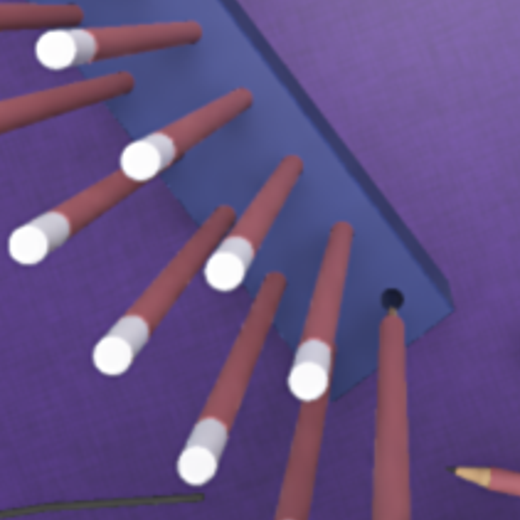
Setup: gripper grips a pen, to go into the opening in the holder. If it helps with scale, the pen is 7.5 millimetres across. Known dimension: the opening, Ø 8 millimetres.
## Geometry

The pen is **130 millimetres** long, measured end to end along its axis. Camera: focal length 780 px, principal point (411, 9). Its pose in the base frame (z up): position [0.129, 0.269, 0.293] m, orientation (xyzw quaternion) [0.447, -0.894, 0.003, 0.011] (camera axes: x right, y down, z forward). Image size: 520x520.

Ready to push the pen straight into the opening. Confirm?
Yes. It's lined up and straight, so slide it straight in.

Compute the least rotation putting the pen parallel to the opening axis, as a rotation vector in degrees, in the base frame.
[0, 0, 0]

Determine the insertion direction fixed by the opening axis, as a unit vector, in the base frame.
[0.00, 0.00, -1.00]
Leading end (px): (392, 306)
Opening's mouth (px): (392, 299)
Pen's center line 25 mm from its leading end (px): (391, 339)
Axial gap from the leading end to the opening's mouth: 7 mm
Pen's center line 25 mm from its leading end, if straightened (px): (391, 339)
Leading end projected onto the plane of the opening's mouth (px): (392, 299)
